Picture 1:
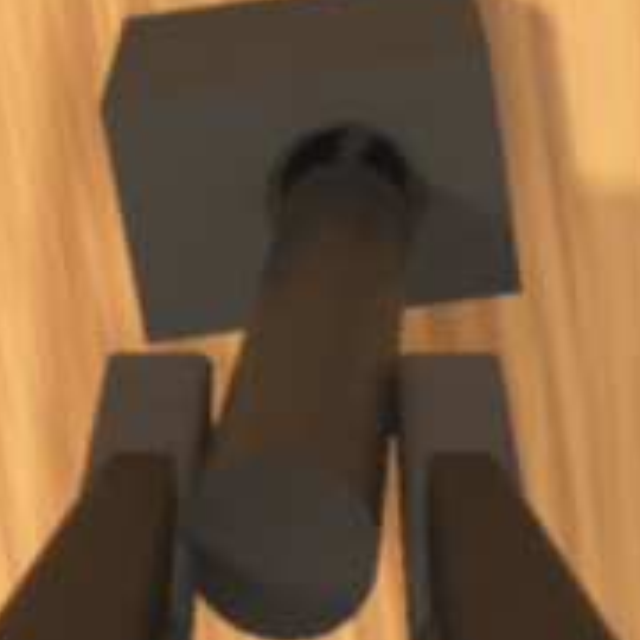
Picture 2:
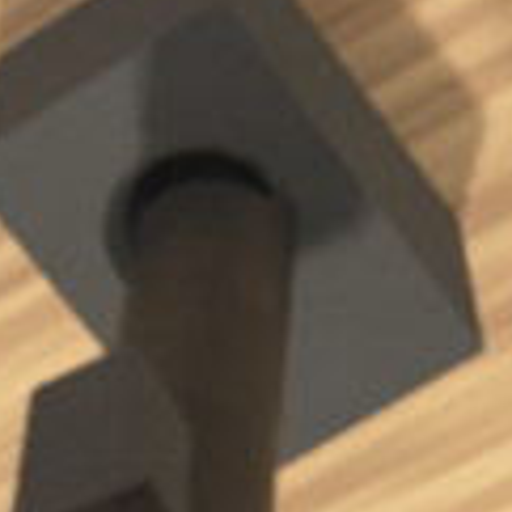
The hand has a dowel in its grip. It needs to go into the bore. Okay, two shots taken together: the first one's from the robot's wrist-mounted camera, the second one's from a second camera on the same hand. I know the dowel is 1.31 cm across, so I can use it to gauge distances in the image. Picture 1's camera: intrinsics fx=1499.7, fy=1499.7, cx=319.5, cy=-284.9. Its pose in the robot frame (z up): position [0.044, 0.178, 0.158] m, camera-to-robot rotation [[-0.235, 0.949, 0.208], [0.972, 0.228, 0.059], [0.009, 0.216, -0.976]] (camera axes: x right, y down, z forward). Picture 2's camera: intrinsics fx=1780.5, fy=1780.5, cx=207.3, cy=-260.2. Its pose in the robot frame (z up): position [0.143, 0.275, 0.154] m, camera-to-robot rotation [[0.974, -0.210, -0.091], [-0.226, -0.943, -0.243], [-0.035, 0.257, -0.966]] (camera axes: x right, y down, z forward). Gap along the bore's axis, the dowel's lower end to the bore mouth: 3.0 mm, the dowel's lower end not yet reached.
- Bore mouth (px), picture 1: (346,196)
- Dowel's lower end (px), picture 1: (346,225)
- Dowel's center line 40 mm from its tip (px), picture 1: (297,463)
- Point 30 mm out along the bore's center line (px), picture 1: (355,393)
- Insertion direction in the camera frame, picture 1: [-0.01, -0.22, 0.98]
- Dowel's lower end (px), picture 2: (215,244)
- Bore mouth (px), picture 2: (201,231)
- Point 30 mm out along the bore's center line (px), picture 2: (183,465)
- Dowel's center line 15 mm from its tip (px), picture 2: (196,379)
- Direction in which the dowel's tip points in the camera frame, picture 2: [0.10, -0.41, 0.91]
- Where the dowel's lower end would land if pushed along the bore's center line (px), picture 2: (216,225)
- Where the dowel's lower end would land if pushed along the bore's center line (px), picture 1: (345,209)

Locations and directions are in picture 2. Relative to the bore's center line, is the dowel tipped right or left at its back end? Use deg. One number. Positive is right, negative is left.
-3.0

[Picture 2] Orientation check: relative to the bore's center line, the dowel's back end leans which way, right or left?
Left

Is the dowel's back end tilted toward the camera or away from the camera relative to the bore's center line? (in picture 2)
Away

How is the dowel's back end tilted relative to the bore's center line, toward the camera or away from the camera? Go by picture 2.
Away

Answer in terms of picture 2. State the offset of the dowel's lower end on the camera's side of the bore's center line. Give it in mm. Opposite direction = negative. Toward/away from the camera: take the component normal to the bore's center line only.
0.6

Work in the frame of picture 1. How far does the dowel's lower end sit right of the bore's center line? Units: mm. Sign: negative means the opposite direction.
-0.1

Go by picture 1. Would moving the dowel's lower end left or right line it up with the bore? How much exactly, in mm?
Right, 0.1 mm
